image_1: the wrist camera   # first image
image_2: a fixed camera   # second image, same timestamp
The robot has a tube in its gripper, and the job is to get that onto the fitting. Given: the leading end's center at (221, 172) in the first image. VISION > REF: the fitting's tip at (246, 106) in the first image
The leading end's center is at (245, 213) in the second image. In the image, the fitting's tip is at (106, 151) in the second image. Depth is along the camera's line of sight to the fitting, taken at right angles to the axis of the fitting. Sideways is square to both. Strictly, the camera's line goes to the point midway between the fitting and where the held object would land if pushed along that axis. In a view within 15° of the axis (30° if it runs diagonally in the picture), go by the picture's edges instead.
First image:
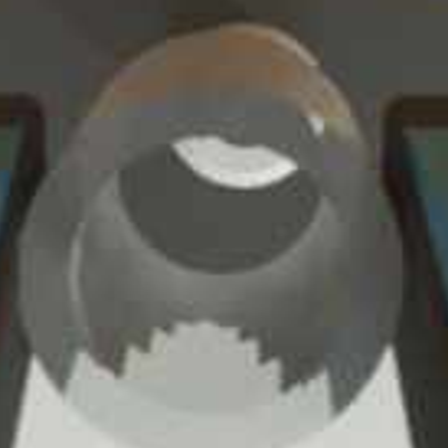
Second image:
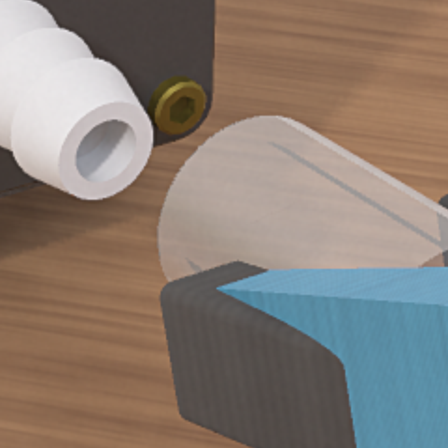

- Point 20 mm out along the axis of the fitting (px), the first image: (251, 113)
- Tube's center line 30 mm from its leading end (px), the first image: (211, 275)
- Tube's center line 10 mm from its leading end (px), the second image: (310, 255)
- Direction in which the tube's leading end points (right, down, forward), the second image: [-0.44, -0.38, 0.81]
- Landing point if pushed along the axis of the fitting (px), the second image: (124, 110)
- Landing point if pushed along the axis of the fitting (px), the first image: (220, 156)

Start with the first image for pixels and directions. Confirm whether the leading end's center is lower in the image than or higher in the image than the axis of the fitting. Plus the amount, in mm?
Lower, 3.8 mm

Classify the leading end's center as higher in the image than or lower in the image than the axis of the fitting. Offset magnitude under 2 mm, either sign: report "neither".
Lower

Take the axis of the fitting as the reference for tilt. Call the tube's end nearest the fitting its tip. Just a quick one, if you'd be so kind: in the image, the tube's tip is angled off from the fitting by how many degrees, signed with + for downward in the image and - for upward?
-6°

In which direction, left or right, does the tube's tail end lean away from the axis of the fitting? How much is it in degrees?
Left, 1°

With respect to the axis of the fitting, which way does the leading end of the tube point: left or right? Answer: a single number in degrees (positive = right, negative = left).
1

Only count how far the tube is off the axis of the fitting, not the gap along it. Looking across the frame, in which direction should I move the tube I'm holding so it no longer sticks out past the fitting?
To the right.

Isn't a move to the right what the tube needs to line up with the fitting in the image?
Yes
